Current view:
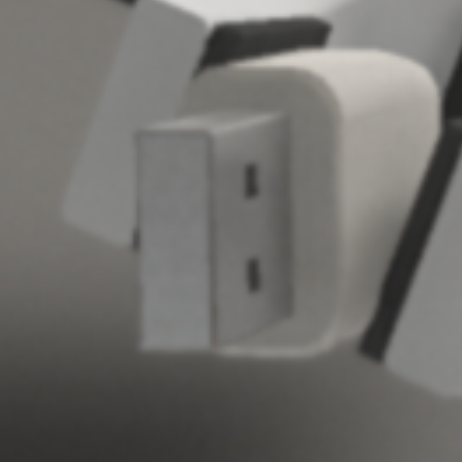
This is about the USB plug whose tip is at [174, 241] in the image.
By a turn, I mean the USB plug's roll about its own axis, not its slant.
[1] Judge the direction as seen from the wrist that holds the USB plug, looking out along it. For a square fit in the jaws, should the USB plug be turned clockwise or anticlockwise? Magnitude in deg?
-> Anticlockwise, 22°
